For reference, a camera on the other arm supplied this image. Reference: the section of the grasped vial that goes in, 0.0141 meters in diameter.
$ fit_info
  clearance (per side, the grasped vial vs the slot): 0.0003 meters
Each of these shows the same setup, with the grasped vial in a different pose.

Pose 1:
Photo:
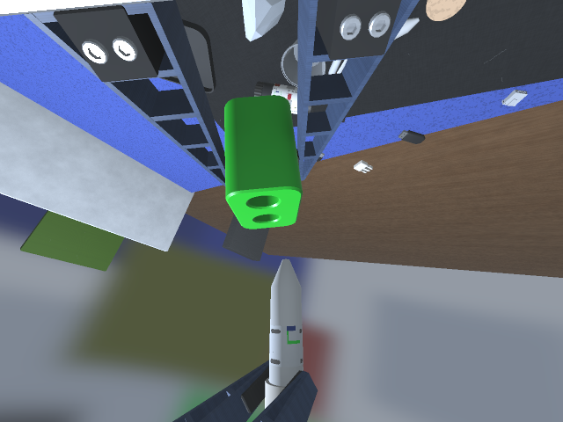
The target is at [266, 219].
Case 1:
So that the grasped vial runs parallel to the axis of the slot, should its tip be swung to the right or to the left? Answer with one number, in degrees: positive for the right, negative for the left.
-6

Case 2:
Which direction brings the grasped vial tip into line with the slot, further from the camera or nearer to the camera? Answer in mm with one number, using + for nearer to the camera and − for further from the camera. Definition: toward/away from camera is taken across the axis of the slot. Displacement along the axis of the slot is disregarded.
-10.2

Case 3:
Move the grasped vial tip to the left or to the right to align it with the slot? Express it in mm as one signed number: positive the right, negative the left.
-8.0
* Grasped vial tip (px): [285, 259]
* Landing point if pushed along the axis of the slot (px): [280, 211]

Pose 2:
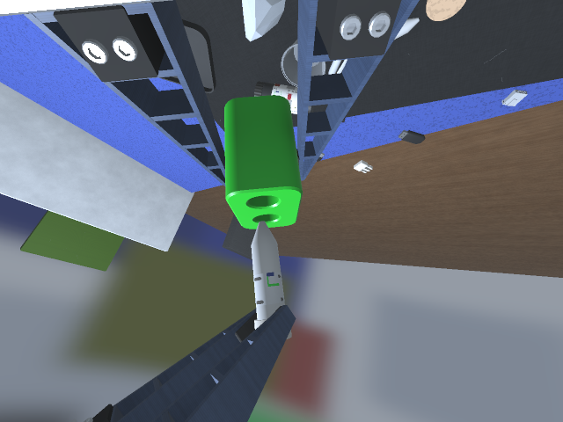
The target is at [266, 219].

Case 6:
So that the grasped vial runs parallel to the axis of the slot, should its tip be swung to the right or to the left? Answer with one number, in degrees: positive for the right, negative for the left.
2

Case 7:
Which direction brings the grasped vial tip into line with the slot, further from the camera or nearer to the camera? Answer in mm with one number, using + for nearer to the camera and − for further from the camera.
-1.4

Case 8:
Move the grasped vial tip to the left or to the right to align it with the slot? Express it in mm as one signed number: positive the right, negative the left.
2.9
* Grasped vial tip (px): [261, 222]
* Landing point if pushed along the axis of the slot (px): [261, 218]

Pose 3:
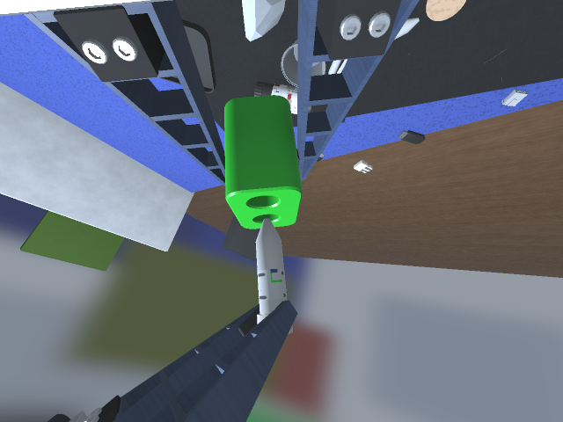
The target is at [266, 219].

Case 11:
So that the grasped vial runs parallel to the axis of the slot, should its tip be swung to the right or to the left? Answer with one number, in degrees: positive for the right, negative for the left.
0

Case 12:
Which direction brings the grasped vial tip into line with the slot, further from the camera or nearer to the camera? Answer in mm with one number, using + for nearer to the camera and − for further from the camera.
-0.1

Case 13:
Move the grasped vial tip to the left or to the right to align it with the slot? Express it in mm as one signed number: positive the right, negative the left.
0.0
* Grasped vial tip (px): [266, 219]
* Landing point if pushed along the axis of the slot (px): [266, 219]

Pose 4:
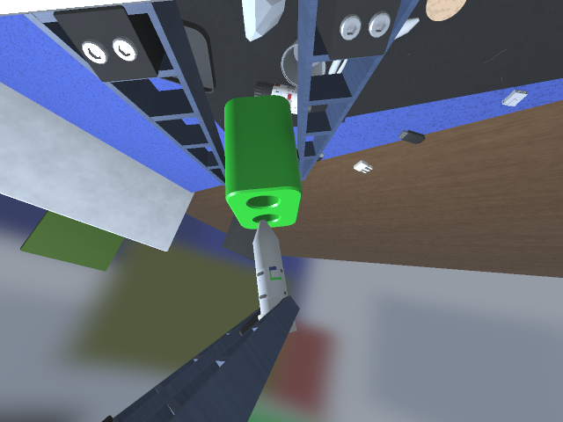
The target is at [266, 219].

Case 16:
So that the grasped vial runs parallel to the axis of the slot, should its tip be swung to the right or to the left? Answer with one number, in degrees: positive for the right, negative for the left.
3

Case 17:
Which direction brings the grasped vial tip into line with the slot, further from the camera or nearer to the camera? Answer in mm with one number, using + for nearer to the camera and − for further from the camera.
1.8

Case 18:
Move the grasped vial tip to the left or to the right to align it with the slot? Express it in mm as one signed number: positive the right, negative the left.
2.4
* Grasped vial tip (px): [262, 220]
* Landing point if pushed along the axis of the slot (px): [262, 220]

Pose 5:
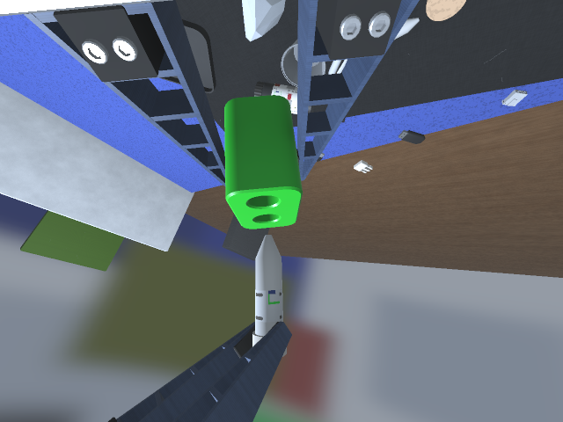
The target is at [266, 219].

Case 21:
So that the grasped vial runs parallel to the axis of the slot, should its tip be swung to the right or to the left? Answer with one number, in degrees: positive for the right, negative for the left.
-4

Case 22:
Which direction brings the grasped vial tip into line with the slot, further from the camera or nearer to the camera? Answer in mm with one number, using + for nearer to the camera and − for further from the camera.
-0.2

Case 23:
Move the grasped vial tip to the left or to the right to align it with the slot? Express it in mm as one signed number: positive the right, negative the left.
-0.1
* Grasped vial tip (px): [268, 235]
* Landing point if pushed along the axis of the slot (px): [267, 218]

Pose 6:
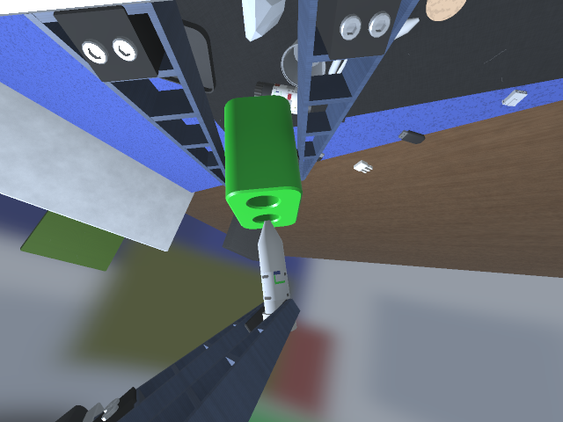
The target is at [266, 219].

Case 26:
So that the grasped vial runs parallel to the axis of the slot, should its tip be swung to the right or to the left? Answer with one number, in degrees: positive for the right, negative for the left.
2

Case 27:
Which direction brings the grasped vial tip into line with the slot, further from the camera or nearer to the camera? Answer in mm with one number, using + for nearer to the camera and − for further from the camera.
2.9

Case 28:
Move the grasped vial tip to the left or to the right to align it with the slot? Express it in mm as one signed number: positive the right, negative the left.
-0.2
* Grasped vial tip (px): [267, 221]
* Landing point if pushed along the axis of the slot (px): [267, 220]

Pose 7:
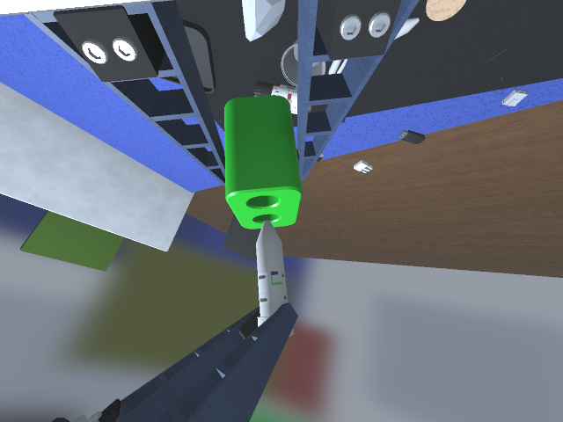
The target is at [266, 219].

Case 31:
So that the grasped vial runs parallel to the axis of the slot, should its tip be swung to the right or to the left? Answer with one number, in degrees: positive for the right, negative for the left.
0

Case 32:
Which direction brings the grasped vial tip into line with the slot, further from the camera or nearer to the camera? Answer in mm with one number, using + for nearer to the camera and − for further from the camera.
0.0

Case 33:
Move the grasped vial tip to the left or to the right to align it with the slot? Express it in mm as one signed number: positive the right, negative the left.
0.0
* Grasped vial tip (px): [267, 221]
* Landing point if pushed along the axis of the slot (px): [266, 219]

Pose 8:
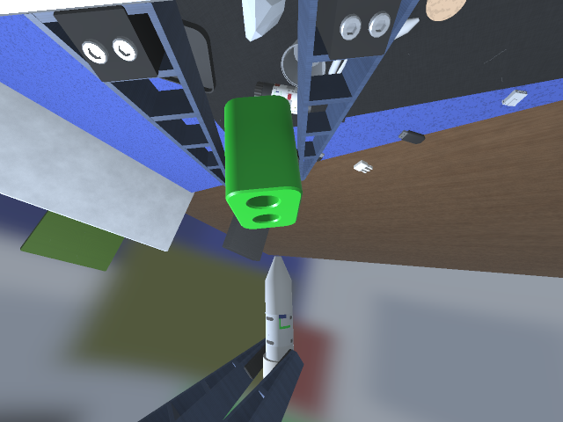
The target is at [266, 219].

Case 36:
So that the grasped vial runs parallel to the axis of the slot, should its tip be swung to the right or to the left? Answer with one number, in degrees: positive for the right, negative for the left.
-4

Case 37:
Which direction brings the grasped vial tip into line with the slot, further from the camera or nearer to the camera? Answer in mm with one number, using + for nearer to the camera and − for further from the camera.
2.7

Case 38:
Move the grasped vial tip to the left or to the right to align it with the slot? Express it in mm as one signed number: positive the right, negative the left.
-4.3
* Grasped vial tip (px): [277, 256]
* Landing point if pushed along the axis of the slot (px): [274, 219]
